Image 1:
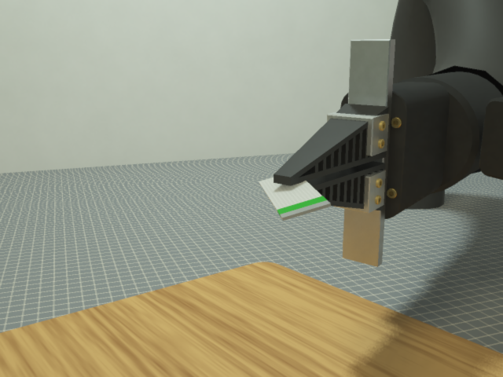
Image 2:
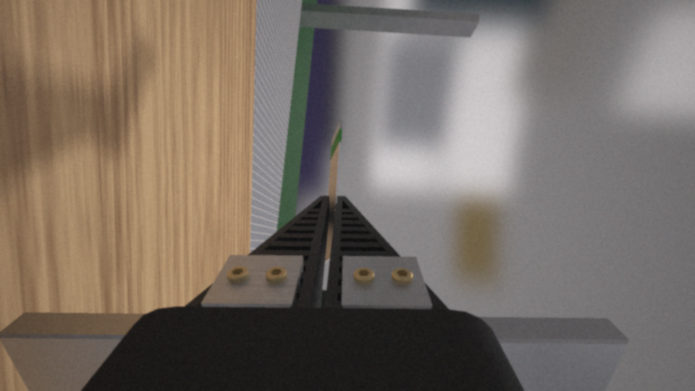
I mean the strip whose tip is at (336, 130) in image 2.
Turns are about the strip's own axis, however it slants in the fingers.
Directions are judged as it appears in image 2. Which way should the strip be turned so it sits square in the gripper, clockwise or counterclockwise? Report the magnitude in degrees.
counterclockwise, 15 degrees
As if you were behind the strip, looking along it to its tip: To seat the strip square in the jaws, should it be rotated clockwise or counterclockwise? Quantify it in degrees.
counterclockwise, 15 degrees
